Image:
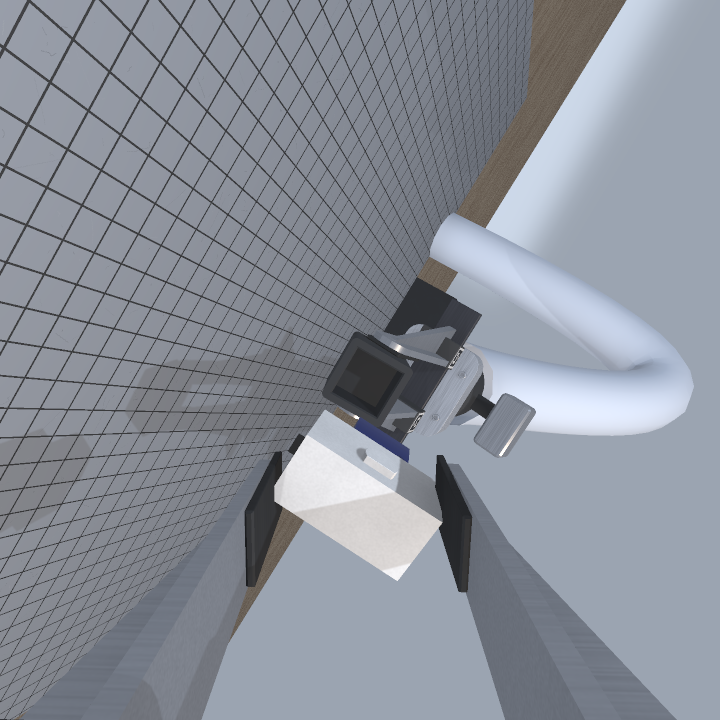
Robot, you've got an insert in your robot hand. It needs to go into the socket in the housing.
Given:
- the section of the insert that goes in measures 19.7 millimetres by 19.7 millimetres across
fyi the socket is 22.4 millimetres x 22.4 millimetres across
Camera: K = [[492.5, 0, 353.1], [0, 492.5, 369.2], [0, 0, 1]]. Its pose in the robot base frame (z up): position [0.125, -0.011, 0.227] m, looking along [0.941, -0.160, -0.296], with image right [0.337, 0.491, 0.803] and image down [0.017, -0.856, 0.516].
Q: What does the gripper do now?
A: Swing the insert's back end 7° to the right, pivoting on its tip. Shift the insert 0.0145 m toward the top of the picture. Then push it straight in.
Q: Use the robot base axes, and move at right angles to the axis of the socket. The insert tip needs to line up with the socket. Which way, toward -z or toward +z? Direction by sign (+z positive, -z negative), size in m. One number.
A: -0.0072
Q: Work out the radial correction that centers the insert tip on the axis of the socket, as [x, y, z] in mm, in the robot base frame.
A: [-2.8, 12.3, -7.2]
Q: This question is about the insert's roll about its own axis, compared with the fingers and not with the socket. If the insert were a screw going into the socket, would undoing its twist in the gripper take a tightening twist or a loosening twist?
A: It would take a loosening twist of 31 degrees.
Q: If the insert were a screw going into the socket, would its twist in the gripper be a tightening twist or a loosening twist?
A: It would be a tightening twist of 31 degrees.
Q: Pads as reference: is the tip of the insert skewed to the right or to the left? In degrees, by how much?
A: 7° right
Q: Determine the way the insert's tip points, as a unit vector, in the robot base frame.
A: [0.96, 0.09, -0.28]
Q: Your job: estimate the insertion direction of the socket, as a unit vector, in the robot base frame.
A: [0.93, 0.00, -0.37]
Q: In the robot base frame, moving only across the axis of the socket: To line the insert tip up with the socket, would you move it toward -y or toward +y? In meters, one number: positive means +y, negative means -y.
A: 0.0123
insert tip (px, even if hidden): [370, 452]
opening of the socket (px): [367, 383]
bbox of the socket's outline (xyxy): [332, 348, 402, 417]
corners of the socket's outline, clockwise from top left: [357, 348], [402, 374], [376, 417], [332, 392]
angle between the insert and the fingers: 7°
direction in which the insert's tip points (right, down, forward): [0.14, -0.20, 0.97]
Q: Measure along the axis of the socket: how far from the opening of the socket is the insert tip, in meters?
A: Unclear when looking along the axis: about 0.0440 to 0.0670 m. A look from the side would help.
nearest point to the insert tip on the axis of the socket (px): [368, 411]
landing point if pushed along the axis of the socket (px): [368, 415]
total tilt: 7°
